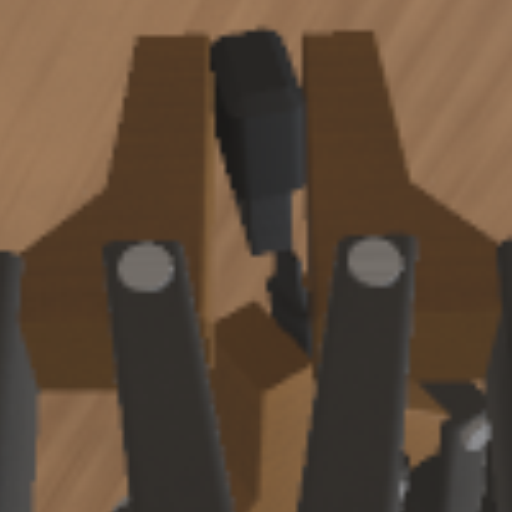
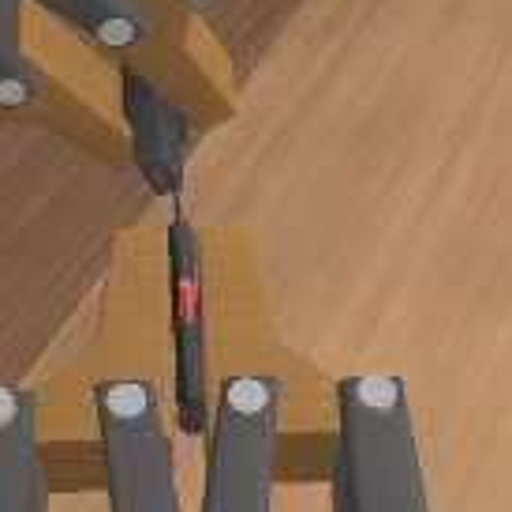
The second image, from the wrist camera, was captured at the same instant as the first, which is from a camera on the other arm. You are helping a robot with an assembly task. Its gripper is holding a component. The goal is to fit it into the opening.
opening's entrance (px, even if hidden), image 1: (263, 223)
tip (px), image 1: (285, 246)
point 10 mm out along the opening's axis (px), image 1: (266, 281)
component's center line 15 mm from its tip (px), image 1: (295, 334)
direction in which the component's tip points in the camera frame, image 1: [-0.07, -0.77, -0.63]
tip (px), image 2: (176, 198)
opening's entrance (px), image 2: (159, 176)
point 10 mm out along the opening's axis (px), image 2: (161, 227)
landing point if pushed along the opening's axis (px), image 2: (175, 173)
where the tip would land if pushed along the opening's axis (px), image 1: (284, 217)

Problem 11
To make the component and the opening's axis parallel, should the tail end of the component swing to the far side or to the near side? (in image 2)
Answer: far side

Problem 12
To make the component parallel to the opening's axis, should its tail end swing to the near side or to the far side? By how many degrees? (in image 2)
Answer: far side, 5°

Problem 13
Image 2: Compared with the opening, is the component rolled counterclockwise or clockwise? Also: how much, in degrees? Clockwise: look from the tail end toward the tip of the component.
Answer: Unclear from this view: somewhere between 34° clockwise and 4° clockwise. I'd look again from closer, or from another side.

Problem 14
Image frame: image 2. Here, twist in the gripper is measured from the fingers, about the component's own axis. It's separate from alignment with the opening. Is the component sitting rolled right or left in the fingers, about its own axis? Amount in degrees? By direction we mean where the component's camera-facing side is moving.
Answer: Unclear from this view: probably between 9° left and 21° right. I'd look again from closer, or from another side.

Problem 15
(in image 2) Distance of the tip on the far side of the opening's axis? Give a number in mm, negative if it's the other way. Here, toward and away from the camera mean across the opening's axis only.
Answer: -0.5

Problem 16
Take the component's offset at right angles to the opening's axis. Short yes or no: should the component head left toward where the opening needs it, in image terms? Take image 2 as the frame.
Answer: Yes

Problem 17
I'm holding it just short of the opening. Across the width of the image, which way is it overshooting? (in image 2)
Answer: To the right.
